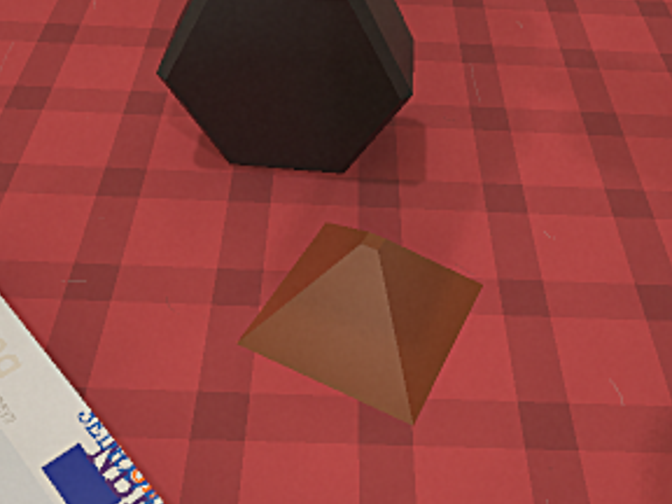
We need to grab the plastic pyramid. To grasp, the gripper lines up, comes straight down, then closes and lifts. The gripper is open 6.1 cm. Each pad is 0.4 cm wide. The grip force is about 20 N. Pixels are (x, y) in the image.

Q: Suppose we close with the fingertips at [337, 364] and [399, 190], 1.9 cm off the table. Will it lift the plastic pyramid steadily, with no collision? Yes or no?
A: No
